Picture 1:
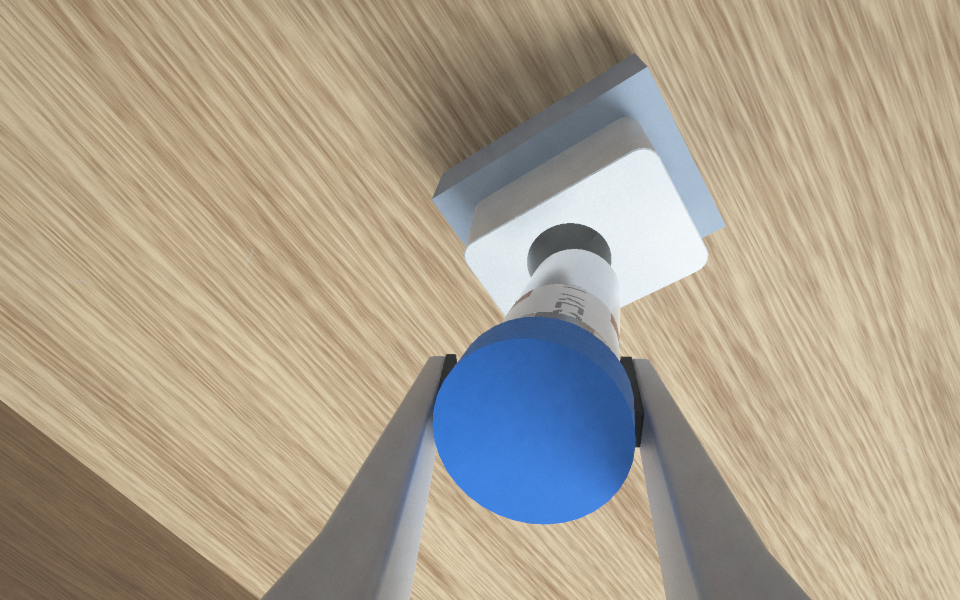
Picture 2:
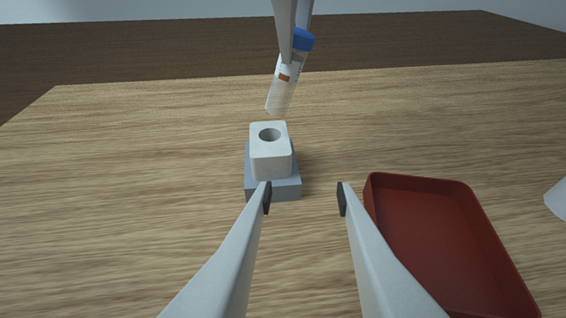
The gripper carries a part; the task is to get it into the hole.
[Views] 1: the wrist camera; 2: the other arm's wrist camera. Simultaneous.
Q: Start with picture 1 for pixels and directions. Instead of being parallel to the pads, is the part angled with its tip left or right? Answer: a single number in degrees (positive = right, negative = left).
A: 8
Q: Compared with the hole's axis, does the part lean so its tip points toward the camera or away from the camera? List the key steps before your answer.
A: If it were straight, the part would be seen about 30° from end-on
It's seen about 15° from end-on
Its tail end leans 30 - 15 = 15° toward the camera, so its tip points away from the camera
=> away
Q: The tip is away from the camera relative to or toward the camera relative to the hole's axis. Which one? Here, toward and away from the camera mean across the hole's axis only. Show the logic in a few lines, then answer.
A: Picture 1: tip at (574, 292), hole at (568, 261)
Picture 2: tip at (275, 111), hole at (269, 134)
Let g be the gap along the axis, d the offset away from picture 1's camera, and s the offset to the right in picture 1
s ≈ 0.9 mm
In picture 1 it looks 9.3 mm out along the axis: 0.45 g + 0.89 d = 9.3
In picture 2 it looks 28.2 mm out along the axis: 0.8 g + 0.22 d - 0.56 s = 28.2
Solving: g = 38.3 mm, d = -8.9 mm
=> toward
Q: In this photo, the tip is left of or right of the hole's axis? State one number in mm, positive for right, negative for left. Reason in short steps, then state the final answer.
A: Tip at (574, 292), hole at (568, 261)
Gap along the axis ≈ 38.5 mm
Pushed straight in, it lands at (569, 238)
Its miss has a component of 2.5 px right
Scale that way ≈ 2.8 px/mm
Offset = 2.5 / 2.8 = 0.9 mm
=> 0.9
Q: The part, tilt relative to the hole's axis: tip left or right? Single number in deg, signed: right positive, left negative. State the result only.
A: 6
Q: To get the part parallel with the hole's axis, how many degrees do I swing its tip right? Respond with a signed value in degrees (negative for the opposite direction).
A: -6
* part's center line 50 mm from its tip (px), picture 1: (557, 348)
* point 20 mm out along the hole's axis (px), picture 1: (571, 288)
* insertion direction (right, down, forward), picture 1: [0.08, -0.50, 0.86]
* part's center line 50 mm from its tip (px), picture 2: (287, 71)
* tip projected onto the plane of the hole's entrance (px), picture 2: (276, 136)
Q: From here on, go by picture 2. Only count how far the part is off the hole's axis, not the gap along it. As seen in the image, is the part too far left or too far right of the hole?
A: Too far right
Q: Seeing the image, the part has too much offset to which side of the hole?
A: The right
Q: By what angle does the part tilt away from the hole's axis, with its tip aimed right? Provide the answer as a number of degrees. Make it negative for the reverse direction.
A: -17
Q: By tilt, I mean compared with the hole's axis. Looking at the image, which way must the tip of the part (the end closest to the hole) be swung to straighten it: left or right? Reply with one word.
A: right
